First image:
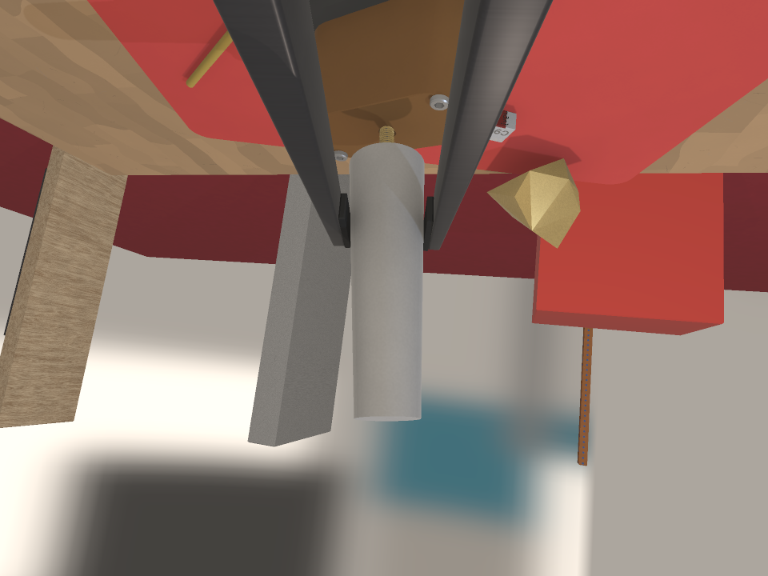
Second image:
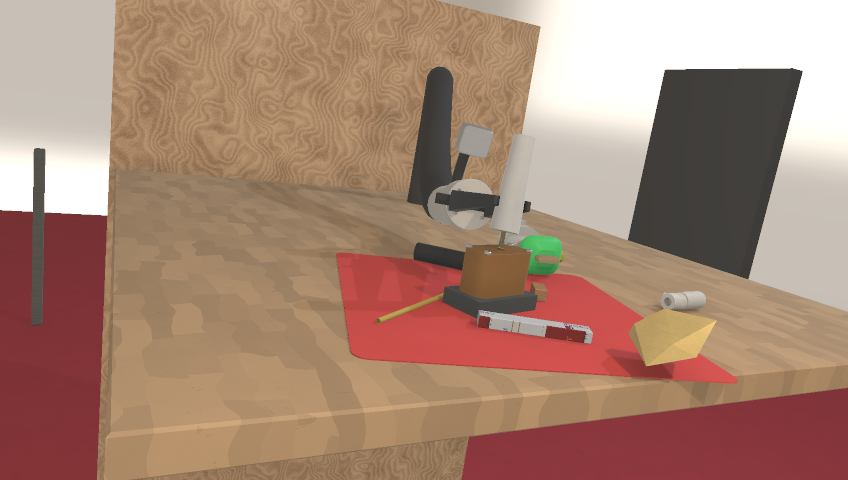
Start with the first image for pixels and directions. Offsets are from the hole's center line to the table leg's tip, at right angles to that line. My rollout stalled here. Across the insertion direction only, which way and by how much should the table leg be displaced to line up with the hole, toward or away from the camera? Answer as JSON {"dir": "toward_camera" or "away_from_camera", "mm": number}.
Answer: {"dir": "away_from_camera", "mm": 3.2}

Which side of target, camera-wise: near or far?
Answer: Near.

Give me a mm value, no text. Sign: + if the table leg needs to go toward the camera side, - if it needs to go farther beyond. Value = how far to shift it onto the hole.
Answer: -3.2

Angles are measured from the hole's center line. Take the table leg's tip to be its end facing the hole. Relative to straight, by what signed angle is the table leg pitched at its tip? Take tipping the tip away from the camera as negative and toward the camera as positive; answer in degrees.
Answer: -10.7°

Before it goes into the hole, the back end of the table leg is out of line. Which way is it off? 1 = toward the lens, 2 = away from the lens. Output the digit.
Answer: 1

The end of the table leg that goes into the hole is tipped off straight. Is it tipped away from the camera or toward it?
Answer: away

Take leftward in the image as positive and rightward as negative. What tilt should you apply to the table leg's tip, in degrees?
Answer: -5.9°
